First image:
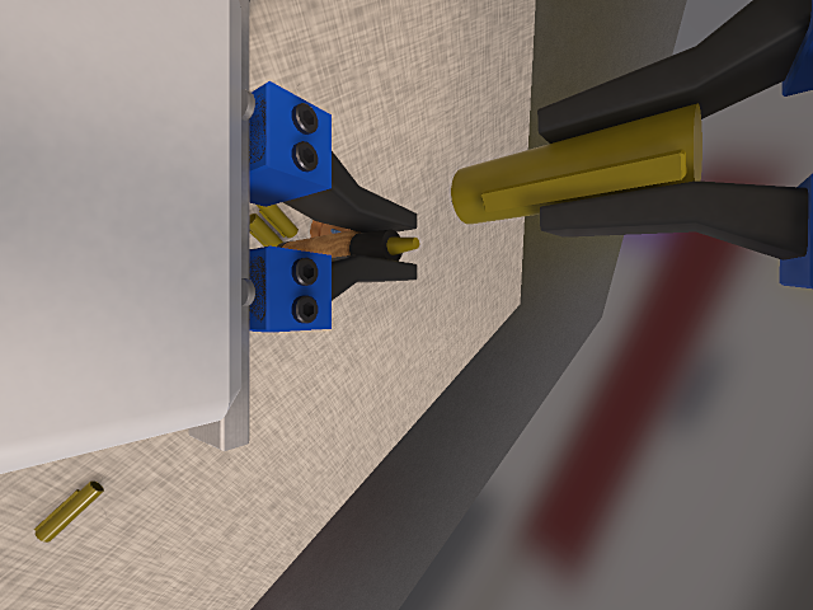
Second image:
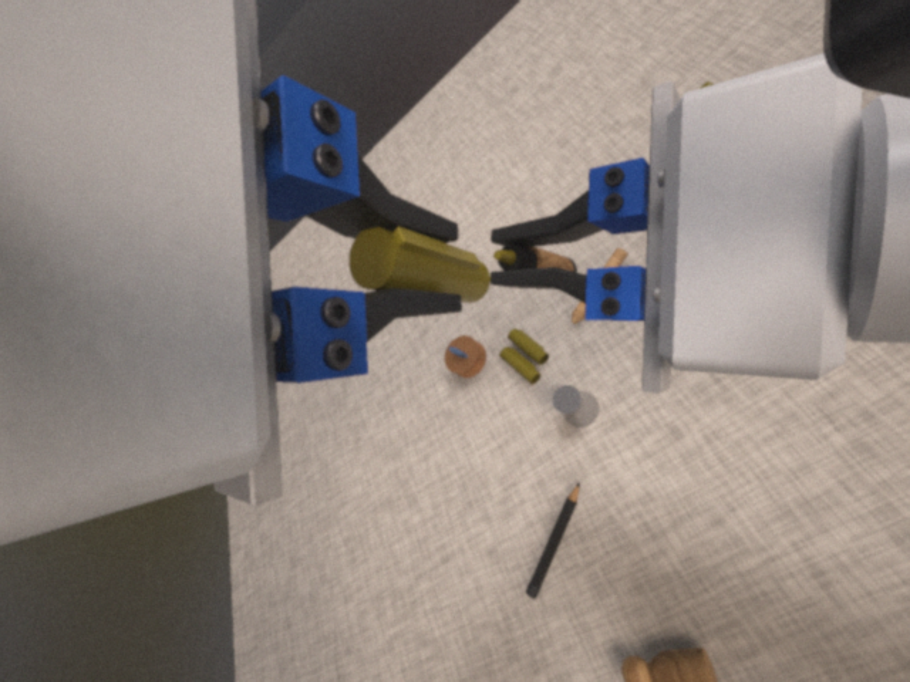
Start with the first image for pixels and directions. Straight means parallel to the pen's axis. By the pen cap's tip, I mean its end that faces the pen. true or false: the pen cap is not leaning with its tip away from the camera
false

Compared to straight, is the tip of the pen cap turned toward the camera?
No

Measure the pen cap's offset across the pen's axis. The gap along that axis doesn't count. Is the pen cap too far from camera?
Yes

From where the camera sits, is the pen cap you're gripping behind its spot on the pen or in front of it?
Behind

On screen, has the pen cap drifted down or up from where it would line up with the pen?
Up
